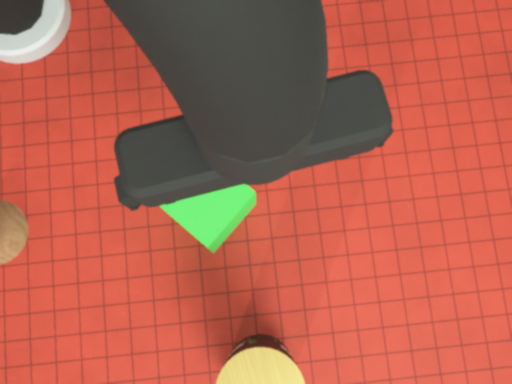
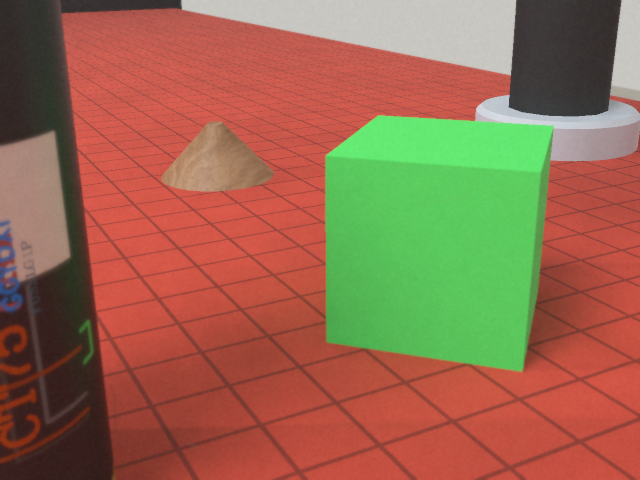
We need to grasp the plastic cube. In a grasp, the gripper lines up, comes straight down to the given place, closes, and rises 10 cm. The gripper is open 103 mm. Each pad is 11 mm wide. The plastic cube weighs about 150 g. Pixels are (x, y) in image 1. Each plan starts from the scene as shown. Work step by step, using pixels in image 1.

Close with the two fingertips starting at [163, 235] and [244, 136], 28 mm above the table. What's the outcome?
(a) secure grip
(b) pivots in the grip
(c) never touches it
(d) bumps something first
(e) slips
Way in: clear.
The fingers overlap it by 27 mm from their tips.
Width at the pads: 55 mm
Once gripped, the pads press on it head-on.
Weight: about 150 g
Center of mass: [207, 202], 10 mm horizontally from the middle of where it's gripped
The pads can hold that.
Answer: a

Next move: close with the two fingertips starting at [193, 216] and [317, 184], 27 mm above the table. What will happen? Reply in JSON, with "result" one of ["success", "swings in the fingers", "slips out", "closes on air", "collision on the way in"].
Way in: a finger hits the plastic cube at [186, 203].
Answer: {"result": "collision on the way in"}

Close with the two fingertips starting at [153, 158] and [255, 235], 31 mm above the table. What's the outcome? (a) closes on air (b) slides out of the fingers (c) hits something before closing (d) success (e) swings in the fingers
Way in: clear.
The fingers overlap it by 24 mm from their tips.
Width at the pads: 55 mm
Once gripped, the pads press on it head-on.
Weight: about 150 g
Center of mass: [207, 202], 1 mm horizontally from the middle of where it's gripped
The pads can hold that.
Answer: d

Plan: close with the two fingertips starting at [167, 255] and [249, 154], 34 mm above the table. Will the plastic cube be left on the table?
Way in: clear.
The fingers overlap it by 21 mm from their tips.
Width at the pads: 55 mm
Once gripped, the pads press on it head-on.
Weight: about 150 g
Center of mass: [207, 202], 3 mm horizontally from the middle of where it's gripped
The pads can hold that.
Answer: No.

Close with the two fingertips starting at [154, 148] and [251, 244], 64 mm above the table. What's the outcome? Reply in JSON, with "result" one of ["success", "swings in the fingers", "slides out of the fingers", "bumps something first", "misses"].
Way in: clear.
Between the pads: nothing. They close 9 mm short of it.
Answer: {"result": "misses"}
